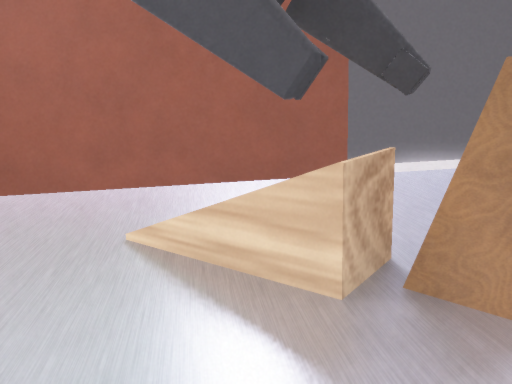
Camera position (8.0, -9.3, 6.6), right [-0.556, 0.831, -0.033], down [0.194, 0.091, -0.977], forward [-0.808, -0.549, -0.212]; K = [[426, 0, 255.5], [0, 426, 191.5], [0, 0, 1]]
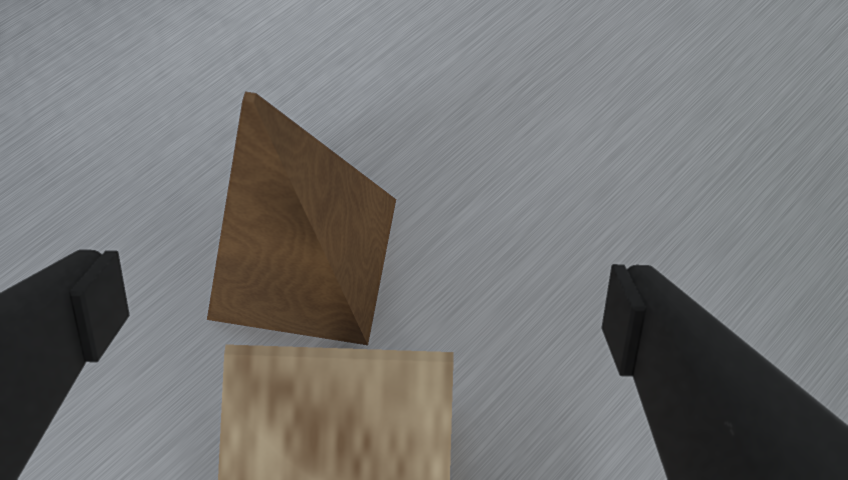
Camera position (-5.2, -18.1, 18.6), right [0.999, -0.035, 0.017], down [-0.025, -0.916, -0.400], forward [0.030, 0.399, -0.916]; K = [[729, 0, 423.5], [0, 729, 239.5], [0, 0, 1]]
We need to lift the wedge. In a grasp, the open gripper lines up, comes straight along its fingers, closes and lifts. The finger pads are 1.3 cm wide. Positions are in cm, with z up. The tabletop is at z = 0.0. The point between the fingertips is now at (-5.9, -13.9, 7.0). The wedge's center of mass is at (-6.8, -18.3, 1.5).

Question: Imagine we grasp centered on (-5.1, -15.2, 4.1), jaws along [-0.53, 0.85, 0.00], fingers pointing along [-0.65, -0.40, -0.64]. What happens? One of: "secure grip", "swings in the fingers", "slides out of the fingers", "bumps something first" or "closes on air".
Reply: bumps something first
